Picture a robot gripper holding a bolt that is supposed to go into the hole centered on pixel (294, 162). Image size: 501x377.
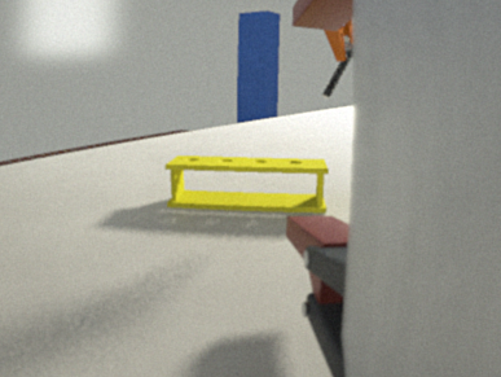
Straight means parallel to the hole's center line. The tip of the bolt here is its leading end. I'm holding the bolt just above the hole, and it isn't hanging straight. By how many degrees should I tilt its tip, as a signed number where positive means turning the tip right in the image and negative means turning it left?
27°

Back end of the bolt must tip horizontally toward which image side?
Left

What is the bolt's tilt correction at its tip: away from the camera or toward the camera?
The tip needs 16° away from the camera.

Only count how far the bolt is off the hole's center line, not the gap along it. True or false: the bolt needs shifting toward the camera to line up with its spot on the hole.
True

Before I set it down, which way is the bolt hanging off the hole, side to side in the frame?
Right

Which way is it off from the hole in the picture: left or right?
Right
